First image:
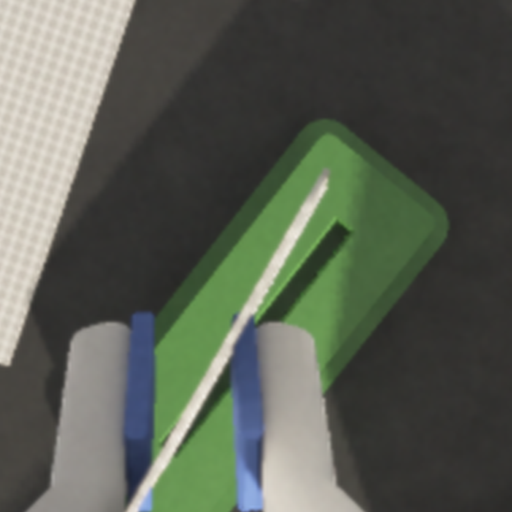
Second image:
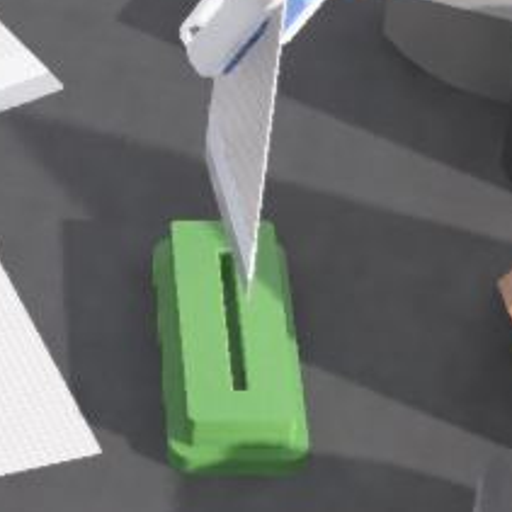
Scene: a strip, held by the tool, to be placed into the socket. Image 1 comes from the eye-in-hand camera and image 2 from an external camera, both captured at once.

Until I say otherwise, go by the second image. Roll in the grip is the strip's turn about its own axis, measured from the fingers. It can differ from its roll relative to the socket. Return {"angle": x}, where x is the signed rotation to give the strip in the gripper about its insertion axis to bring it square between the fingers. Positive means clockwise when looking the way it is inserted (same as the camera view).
{"angle": -29.9}
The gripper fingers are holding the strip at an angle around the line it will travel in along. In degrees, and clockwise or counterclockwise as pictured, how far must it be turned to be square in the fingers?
29.9 degrees, counterclockwise
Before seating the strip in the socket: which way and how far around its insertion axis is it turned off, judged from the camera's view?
counterclockwise 8.2°
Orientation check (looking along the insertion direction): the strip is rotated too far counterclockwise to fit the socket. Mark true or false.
True
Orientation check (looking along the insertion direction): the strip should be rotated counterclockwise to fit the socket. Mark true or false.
False
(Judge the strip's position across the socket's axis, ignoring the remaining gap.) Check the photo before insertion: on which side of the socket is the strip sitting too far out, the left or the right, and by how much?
The left, 2.0 mm
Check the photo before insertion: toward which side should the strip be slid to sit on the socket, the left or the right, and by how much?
The right, 2.0 mm
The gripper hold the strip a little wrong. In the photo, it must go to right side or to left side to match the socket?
Right side
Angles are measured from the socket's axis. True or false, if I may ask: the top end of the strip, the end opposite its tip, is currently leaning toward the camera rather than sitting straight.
True
